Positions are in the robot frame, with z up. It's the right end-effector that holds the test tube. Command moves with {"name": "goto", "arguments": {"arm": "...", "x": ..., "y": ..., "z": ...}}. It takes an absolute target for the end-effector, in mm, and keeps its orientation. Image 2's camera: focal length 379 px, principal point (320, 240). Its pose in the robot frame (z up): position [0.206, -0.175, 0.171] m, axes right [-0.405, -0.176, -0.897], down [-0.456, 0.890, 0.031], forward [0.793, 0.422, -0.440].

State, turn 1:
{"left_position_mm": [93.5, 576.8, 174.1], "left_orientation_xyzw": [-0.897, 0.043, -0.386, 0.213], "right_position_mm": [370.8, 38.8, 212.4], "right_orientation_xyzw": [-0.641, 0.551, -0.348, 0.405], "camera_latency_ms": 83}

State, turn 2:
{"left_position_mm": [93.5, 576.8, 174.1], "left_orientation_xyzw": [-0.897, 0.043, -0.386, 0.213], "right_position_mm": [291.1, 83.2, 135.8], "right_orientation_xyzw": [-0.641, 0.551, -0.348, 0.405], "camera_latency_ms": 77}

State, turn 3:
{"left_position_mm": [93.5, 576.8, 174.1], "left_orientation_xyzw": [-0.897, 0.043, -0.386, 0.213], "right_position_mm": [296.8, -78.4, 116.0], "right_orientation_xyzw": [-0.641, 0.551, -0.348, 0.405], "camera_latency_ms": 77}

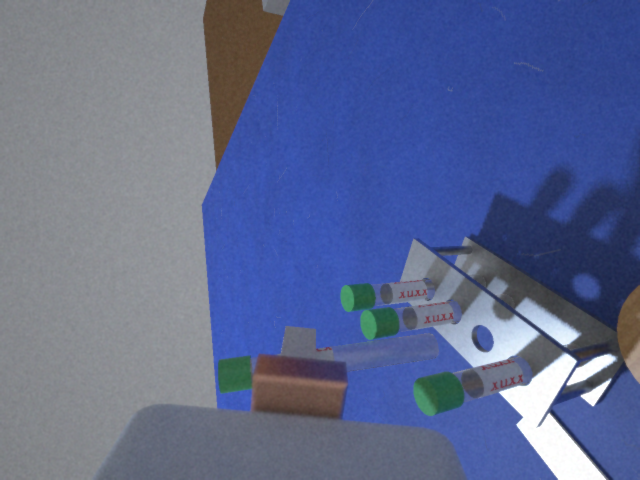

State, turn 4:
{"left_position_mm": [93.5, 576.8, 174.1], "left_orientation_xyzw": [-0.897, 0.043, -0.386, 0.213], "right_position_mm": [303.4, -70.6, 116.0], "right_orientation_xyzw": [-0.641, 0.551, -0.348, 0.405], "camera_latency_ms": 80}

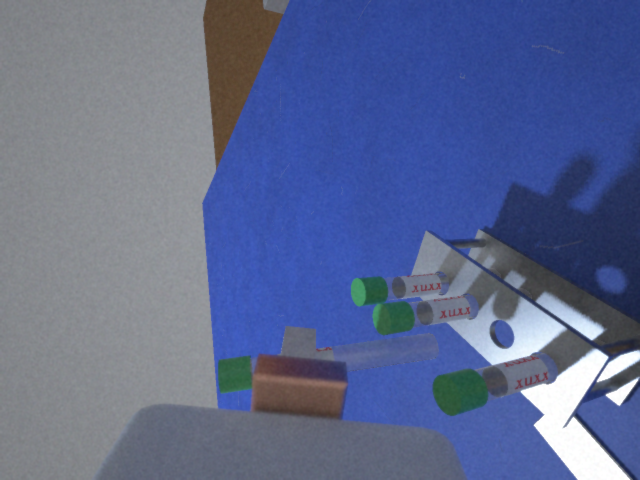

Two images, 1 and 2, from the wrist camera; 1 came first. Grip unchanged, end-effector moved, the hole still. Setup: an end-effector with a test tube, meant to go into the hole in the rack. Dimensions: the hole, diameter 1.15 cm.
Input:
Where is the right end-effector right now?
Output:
[303.4, -70.6, 116.0]
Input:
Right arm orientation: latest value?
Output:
[-0.641, 0.551, -0.348, 0.405]
